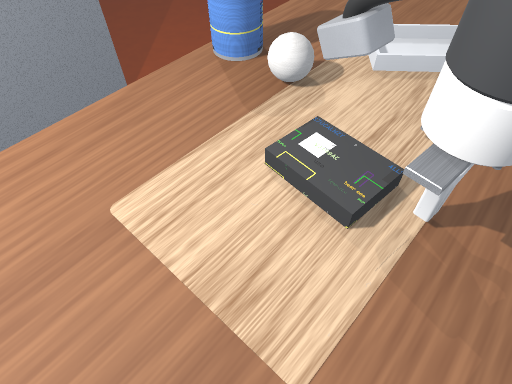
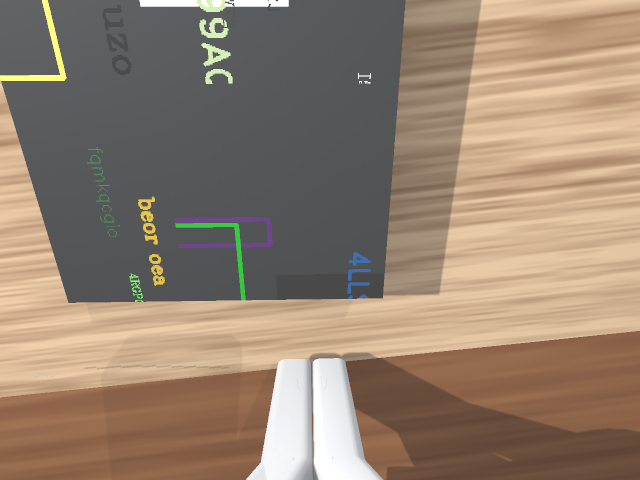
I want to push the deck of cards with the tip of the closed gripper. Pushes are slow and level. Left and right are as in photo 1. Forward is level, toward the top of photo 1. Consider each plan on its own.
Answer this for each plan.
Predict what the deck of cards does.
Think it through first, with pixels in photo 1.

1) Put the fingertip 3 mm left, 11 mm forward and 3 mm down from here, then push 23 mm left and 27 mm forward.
Center of mass: (331, 166)
Path: (416, 201) to (380, 177)
Looking along the push, its line passes 24 mm right of the center of mass.
Pushing on the right turns it counterclockwise.
Answer: It slides, and turns counterclockwise by about 5° (seen from above).

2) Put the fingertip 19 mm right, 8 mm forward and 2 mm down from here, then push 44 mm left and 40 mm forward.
Center of mass: (331, 166)
Path: (445, 204) to (378, 169)
Looking along the push, its line passes 28 mm right of the center of mass.
Pushing on the right turns it counterclockwise.
Answer: It slides, and turns counterclockwise by about 10° (seen from above).
